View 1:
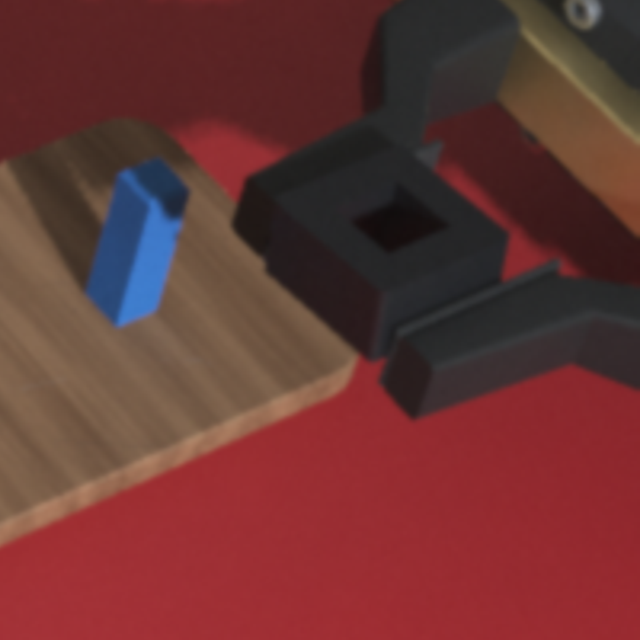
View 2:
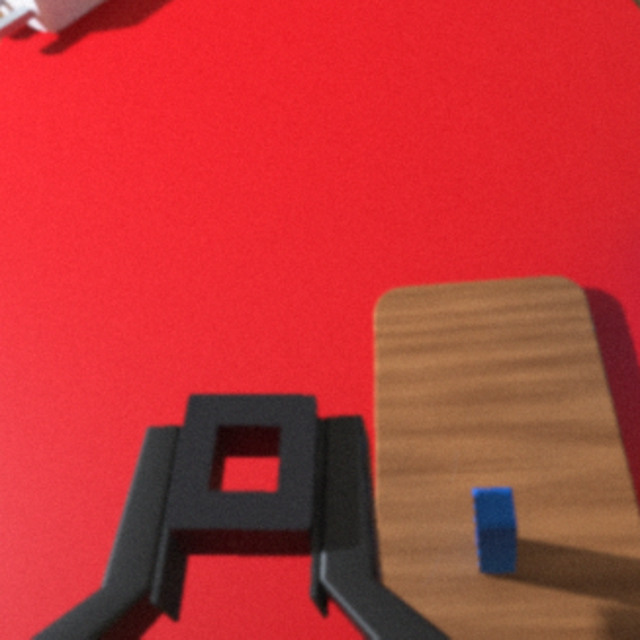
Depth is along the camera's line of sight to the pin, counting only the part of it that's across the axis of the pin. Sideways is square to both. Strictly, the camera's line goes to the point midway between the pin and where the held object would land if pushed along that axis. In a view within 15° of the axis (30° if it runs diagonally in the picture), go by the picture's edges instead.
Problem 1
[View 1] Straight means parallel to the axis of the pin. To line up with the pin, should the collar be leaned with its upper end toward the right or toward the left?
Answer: Its upper end should be leaned toward the right.

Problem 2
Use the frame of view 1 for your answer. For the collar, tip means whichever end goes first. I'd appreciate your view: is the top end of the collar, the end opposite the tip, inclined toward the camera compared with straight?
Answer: No

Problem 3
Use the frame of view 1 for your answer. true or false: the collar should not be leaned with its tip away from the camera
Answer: false

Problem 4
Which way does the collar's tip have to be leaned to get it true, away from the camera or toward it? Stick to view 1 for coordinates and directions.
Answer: Away

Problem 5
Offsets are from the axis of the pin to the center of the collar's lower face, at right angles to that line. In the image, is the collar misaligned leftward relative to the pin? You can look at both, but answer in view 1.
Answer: No

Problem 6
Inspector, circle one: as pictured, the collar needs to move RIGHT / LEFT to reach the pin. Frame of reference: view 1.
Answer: Left

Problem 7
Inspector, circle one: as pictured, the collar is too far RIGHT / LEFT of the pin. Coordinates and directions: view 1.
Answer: Right

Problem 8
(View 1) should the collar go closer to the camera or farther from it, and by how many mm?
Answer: farther from the camera, 22.8 mm
